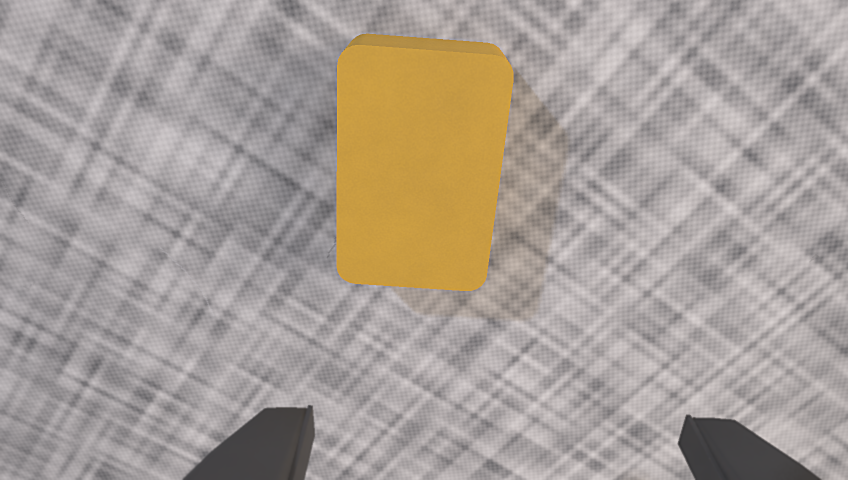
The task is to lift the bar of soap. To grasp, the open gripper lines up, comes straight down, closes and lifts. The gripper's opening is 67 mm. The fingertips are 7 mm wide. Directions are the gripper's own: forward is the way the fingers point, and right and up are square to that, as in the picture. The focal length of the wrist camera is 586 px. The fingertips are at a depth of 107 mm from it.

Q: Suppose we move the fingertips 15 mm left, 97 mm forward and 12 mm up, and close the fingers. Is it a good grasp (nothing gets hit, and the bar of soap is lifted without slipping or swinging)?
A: Yes

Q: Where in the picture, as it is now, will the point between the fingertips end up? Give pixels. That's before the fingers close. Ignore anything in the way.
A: (425, 173)
